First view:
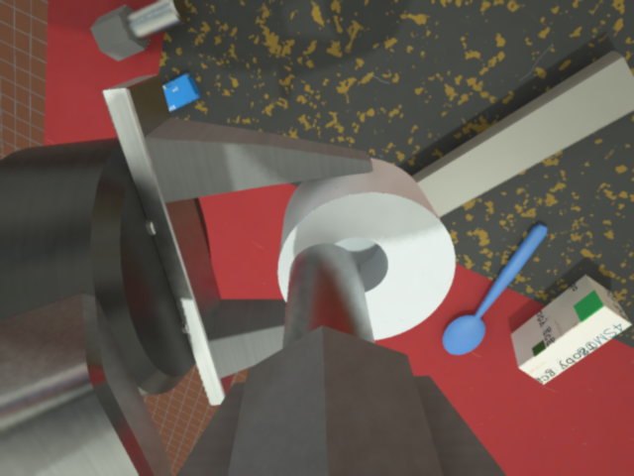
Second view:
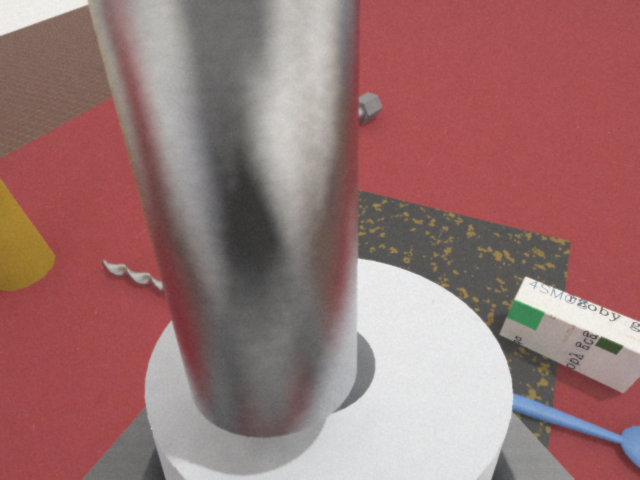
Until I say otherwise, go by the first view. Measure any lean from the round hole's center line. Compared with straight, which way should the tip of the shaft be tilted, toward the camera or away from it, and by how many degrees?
Toward the camera, 2.2°
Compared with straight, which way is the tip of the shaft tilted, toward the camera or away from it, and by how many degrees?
Away from the camera, 2.2°
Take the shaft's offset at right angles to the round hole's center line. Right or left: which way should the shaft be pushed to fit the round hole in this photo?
It should be pushed to the right.
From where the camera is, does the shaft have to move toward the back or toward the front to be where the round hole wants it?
back
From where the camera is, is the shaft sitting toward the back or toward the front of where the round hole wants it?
front
